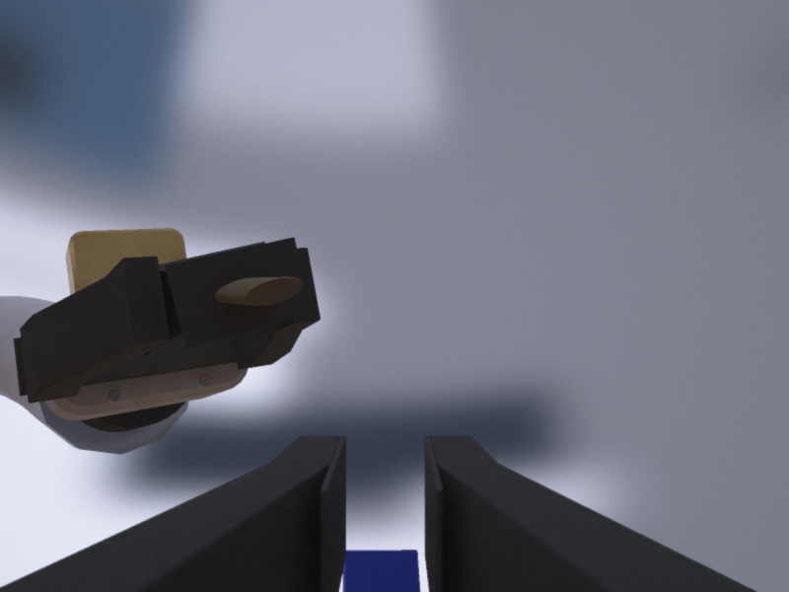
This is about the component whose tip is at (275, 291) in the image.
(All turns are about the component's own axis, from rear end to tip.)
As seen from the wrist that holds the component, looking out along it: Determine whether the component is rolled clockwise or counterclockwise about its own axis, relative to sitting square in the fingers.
clockwise
